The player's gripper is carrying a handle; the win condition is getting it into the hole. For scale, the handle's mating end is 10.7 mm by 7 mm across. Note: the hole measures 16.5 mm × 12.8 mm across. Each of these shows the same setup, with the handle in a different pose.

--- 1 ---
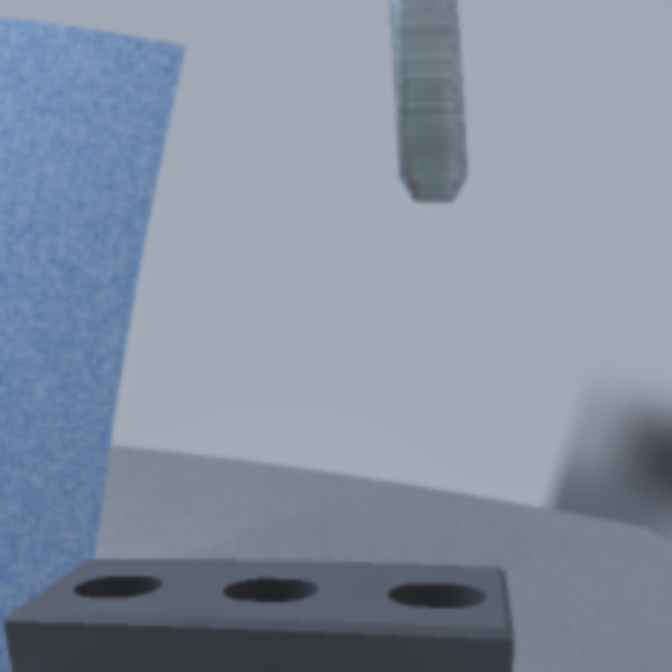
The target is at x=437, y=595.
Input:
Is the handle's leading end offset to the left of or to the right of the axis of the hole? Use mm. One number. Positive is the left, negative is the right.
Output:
+0.1
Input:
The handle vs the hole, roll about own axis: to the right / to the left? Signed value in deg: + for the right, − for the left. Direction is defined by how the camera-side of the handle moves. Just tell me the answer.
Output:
0

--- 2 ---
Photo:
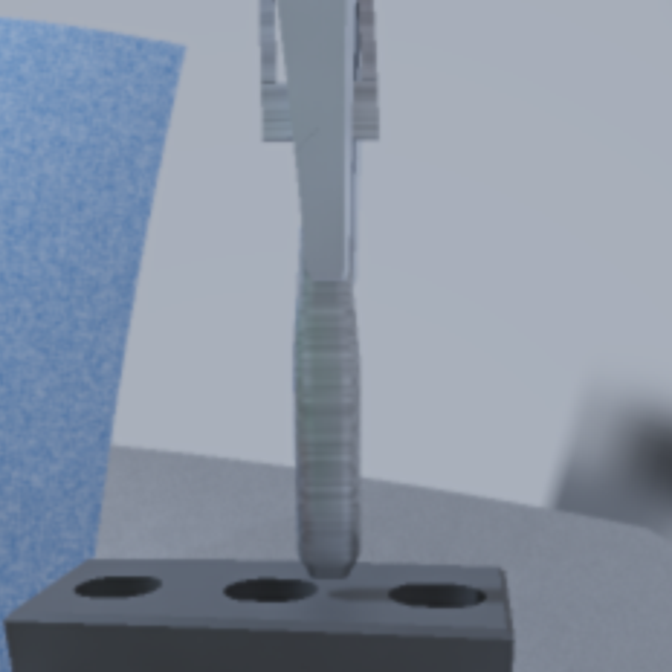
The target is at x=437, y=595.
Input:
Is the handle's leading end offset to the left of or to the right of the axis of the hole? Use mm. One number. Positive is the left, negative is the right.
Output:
+18.0
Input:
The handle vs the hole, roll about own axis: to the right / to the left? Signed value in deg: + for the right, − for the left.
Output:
+10
